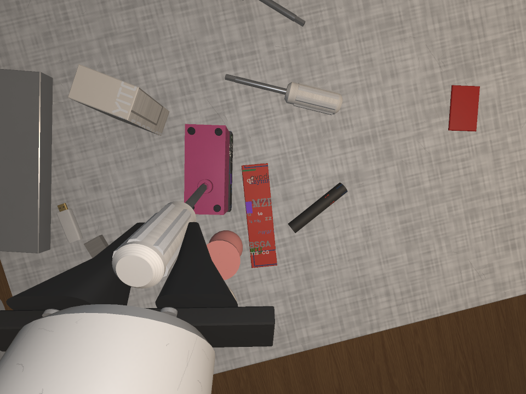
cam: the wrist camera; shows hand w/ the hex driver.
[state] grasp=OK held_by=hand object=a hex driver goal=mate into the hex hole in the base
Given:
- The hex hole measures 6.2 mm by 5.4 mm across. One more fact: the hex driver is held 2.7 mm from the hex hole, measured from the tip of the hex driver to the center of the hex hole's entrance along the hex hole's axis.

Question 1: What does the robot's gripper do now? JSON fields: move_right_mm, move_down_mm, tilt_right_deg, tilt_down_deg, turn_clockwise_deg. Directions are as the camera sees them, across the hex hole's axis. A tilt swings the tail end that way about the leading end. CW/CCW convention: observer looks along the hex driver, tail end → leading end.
{"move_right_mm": 0.0, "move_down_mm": -0.3, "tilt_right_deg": 2, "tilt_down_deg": -14, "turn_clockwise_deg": 2}

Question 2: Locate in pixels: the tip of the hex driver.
(203, 187)

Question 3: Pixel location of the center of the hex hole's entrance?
(204, 186)

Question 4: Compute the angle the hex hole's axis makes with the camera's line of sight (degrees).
11°

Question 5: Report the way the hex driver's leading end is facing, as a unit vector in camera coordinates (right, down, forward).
[0.00, -0.31, 0.95]

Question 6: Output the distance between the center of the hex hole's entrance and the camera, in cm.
20.8 cm

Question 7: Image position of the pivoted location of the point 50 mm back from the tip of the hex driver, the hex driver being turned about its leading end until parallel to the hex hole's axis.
(186, 189)

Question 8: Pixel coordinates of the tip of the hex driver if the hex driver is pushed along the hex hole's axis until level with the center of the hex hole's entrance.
(204, 186)
